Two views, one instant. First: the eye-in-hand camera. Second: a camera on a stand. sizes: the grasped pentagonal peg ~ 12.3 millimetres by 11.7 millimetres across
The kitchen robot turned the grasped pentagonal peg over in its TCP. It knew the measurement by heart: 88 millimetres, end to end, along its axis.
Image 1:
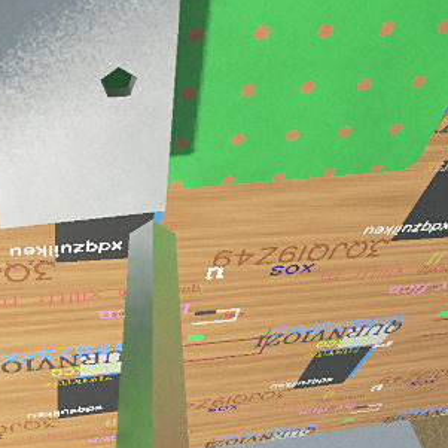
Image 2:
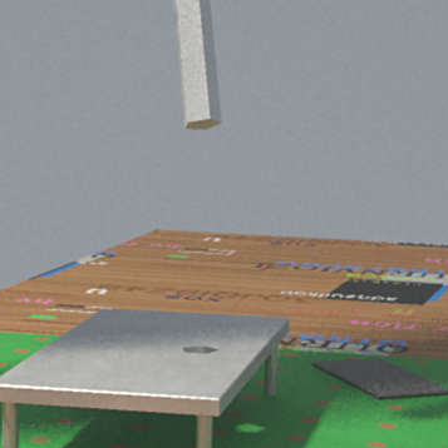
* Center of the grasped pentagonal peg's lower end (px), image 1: (152, 240)
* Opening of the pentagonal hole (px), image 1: (118, 83)
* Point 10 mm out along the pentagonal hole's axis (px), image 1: (122, 101)
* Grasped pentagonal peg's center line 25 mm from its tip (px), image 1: (152, 297)
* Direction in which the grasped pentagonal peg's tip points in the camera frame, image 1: [-0.02, -0.54, 0.84]
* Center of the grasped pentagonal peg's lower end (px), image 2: (202, 124)
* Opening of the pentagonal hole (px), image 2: (199, 349)
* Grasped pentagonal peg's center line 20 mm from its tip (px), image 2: (196, 65)
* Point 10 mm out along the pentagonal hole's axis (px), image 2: (200, 320)
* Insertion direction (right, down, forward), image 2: [-0.01, 0.96, 0.28]
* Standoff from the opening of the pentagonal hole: 75 mm
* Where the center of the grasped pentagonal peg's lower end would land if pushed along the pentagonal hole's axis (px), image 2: (198, 347)
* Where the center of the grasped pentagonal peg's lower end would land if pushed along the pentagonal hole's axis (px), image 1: (114, 75)
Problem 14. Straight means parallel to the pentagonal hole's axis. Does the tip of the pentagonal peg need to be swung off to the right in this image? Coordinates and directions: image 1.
No.
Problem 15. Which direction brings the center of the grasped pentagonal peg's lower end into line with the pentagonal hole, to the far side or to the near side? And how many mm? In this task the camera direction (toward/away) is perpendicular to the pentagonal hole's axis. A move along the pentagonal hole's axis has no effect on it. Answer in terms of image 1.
4 mm to the far side
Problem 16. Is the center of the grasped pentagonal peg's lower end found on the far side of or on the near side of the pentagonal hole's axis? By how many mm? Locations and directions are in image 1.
4 mm to the near side
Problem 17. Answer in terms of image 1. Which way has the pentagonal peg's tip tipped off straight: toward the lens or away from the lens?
Away from the lens, by 20°.
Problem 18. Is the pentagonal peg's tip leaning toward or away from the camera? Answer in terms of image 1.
It's leaning away from the camera.
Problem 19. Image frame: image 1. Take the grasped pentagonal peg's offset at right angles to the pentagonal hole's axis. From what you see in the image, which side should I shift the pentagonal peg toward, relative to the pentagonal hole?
The right
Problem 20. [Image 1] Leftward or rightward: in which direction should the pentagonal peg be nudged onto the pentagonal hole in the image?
Rightward
